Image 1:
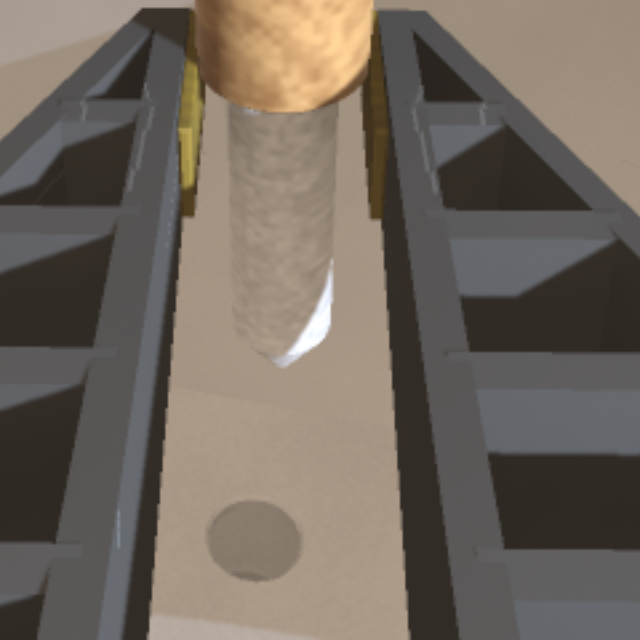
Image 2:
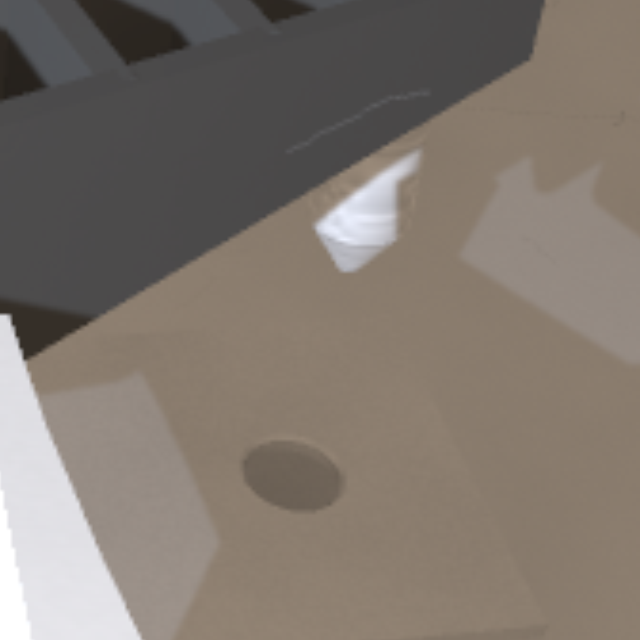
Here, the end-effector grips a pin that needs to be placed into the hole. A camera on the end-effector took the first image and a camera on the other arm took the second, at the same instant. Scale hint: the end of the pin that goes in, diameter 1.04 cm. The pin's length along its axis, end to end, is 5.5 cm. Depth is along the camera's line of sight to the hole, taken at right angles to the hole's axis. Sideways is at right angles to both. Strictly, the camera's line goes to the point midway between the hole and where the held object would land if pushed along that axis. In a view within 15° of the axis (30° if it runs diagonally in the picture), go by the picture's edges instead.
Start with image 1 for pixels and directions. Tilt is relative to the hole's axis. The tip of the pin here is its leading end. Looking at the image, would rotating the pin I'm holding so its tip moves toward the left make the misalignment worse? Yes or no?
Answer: No
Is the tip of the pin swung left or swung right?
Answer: It's swung right.
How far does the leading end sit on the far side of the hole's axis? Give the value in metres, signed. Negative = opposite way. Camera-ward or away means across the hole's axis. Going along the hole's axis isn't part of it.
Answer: 0.000
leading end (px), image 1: (280, 359)
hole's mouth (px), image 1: (255, 536)
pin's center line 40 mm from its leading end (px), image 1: (283, 54)
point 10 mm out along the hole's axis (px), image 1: (262, 482)
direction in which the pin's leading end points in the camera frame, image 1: [0.00, 0.84, 0.54]
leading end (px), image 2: (348, 266)
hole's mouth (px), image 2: (293, 472)
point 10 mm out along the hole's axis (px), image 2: (310, 408)
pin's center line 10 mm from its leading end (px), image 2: (363, 185)
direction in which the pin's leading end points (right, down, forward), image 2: [0.00, 0.81, 0.59]
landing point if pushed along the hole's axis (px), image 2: (293, 472)
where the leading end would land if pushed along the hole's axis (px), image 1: (255, 536)
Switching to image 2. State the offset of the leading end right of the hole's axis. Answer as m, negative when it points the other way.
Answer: 0.000
